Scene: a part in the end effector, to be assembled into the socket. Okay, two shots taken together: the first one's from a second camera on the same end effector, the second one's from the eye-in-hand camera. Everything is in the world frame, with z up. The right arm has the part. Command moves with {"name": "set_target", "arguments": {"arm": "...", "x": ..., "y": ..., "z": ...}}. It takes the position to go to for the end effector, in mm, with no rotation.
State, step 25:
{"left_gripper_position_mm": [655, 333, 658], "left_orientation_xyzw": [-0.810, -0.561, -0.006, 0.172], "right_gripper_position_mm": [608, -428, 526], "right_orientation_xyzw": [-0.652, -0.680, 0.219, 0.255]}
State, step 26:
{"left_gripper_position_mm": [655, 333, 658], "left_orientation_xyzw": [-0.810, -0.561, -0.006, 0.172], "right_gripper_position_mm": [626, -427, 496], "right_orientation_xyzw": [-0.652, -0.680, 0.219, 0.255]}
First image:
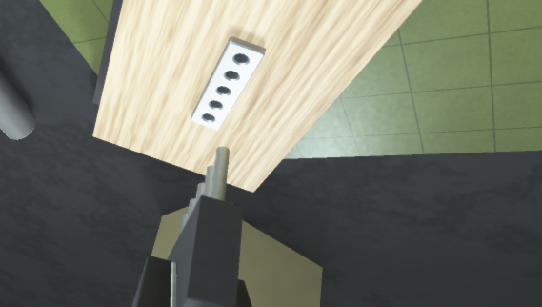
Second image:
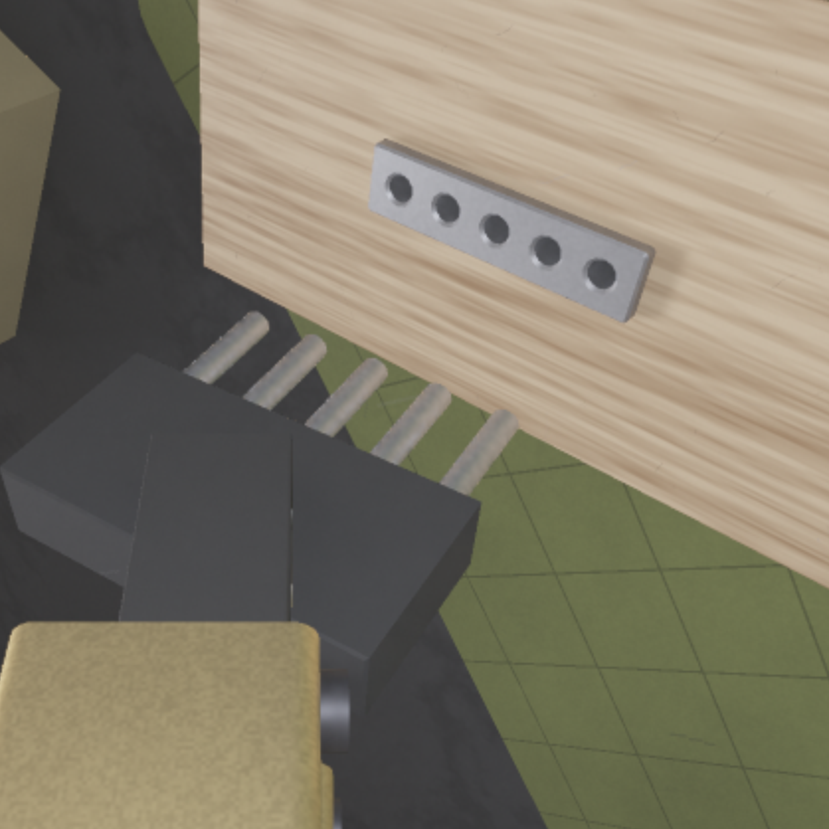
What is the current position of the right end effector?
[626, -427, 496]
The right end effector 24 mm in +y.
{"name": "set_target", "arguments": {"arm": "right", "x": 626, "y": -403, "z": 496}}
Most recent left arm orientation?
[-0.810, -0.561, -0.006, 0.172]
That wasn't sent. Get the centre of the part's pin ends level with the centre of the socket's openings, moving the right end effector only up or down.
{"name": "set_target", "arguments": {"arm": "right", "x": 626, "y": -427, "z": 460}}
